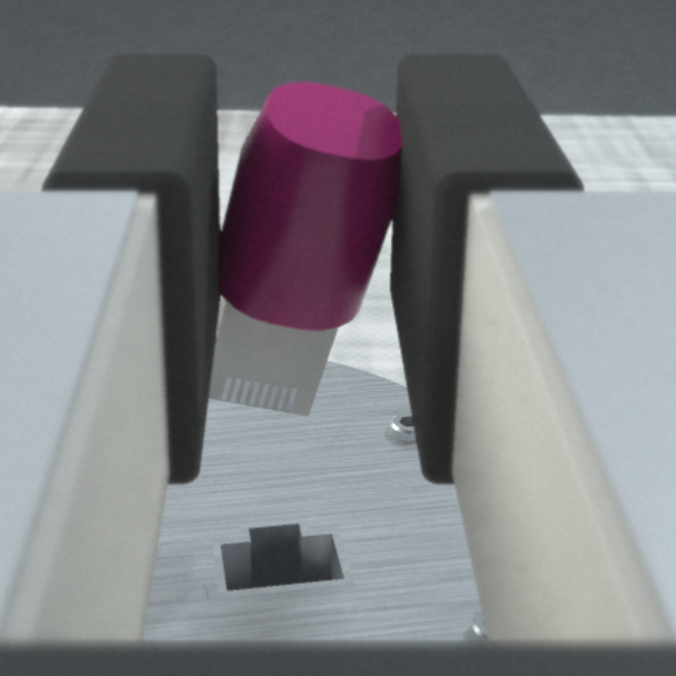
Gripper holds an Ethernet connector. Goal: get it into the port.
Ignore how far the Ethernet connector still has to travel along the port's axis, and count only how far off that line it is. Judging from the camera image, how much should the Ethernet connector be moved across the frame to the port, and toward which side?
2.5 mm toward the right

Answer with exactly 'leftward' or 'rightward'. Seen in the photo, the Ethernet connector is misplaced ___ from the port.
leftward

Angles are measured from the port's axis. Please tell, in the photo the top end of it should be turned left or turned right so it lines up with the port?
left

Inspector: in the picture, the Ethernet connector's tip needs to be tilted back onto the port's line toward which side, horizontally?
Right

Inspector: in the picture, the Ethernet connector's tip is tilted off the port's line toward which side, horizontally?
Left

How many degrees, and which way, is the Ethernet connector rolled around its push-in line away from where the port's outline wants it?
8° clockwise.

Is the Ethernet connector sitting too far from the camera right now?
Yes

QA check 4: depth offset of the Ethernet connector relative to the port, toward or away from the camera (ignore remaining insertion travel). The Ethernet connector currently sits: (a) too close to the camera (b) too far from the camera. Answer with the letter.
b

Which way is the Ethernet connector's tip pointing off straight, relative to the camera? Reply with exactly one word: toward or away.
away

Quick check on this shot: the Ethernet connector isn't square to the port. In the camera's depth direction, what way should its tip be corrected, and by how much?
Toward the camera, 13°

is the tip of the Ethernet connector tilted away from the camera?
yes
